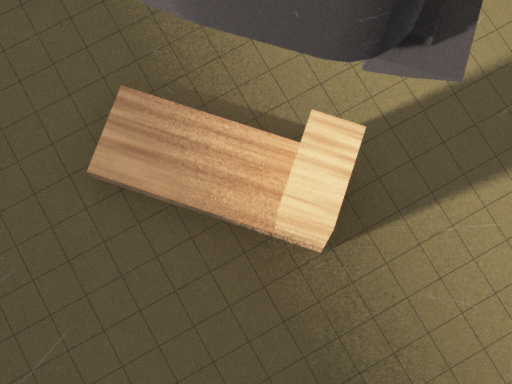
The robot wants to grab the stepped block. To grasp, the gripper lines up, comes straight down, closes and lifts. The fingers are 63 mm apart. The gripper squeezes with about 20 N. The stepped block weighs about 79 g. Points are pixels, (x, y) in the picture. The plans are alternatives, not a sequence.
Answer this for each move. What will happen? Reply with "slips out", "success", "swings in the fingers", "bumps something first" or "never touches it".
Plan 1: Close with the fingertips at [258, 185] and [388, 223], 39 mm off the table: success
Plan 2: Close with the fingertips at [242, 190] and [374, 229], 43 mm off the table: success
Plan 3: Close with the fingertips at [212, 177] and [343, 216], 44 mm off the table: success
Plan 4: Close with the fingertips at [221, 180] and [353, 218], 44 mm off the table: success
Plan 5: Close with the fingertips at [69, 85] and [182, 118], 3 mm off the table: bumps something first
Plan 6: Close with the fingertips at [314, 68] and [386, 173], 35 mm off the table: slips out
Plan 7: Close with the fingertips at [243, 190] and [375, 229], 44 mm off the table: success
